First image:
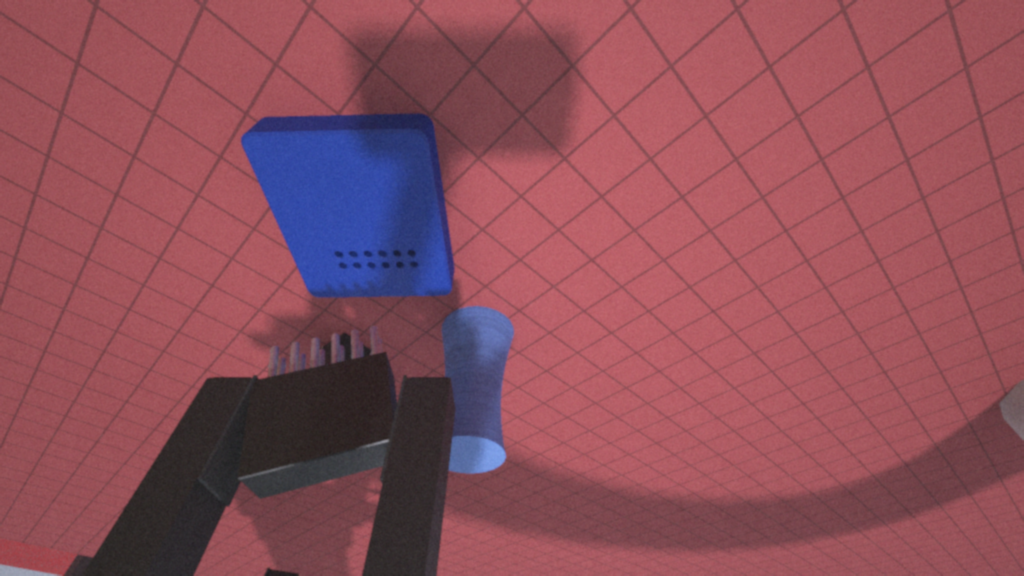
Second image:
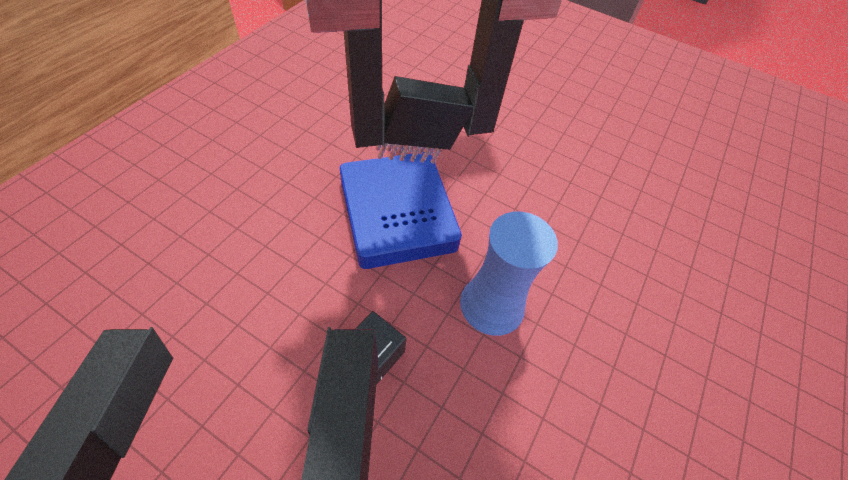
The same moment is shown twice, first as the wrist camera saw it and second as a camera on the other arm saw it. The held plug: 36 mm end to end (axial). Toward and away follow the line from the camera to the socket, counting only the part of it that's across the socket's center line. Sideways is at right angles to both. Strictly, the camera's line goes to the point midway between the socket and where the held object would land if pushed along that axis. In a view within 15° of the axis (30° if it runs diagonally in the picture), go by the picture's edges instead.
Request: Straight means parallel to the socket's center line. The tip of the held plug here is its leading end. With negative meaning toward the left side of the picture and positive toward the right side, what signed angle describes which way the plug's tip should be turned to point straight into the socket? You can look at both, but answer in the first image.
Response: +16°
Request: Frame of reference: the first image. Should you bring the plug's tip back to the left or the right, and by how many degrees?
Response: The right, 16°
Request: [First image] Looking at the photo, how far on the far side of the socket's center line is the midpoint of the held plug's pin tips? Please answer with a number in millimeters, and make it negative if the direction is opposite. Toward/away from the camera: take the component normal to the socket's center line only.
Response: -2
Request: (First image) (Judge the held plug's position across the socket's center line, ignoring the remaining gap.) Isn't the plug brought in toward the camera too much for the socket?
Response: Yes
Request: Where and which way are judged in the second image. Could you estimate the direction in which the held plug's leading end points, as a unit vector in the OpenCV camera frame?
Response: [-0.35, 0.54, 0.77]
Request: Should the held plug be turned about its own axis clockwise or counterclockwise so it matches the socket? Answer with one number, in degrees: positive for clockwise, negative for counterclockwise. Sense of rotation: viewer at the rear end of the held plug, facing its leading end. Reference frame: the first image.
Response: -1
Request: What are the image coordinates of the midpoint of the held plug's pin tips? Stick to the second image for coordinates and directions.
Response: [405, 155]
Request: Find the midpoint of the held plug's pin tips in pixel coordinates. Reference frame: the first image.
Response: [328, 343]
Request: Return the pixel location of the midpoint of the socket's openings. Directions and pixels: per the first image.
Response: [376, 260]
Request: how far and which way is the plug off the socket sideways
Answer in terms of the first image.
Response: 4 mm left
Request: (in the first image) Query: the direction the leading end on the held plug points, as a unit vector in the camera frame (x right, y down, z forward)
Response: [-0.28, -0.68, 0.68]
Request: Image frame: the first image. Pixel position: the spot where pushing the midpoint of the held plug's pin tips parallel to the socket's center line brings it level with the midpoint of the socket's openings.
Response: [366, 251]
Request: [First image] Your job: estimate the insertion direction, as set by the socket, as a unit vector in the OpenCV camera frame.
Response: [0.00, -0.67, 0.74]
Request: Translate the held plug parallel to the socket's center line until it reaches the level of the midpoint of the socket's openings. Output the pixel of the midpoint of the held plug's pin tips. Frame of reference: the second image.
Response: [402, 212]
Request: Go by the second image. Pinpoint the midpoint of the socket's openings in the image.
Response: [408, 218]
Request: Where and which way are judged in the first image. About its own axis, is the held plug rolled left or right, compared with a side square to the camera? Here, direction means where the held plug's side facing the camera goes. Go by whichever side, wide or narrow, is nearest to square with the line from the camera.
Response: left
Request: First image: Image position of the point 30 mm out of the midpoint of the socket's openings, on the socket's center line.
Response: [353, 322]
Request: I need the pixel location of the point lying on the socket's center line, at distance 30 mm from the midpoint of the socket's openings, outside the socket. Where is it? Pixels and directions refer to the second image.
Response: [412, 179]
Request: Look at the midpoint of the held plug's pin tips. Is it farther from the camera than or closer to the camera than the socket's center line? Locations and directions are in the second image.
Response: farther
